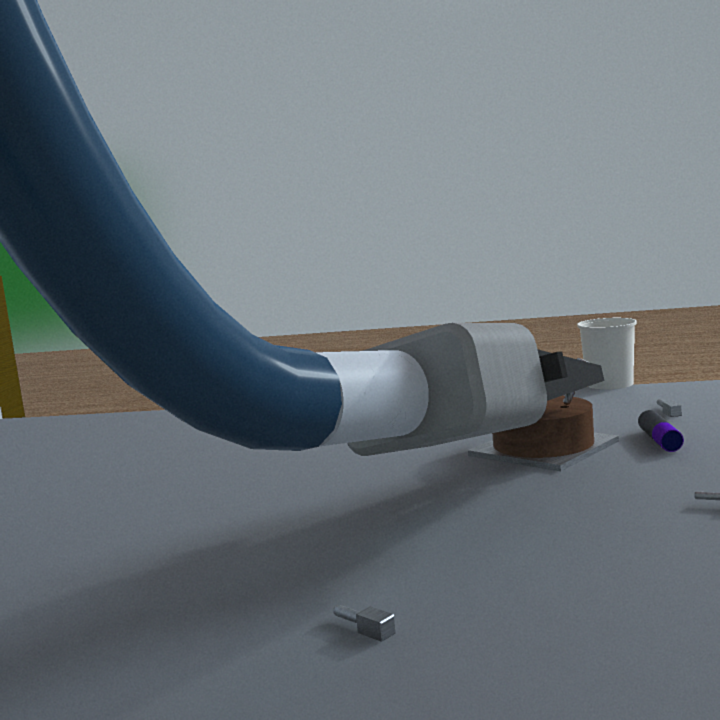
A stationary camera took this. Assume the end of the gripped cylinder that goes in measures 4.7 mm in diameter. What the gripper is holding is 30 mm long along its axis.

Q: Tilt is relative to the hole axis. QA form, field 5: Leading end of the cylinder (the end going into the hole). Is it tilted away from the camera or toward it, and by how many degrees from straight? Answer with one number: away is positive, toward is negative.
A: -9°

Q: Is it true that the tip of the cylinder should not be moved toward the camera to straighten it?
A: Yes

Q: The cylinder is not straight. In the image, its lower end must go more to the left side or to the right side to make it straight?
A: right
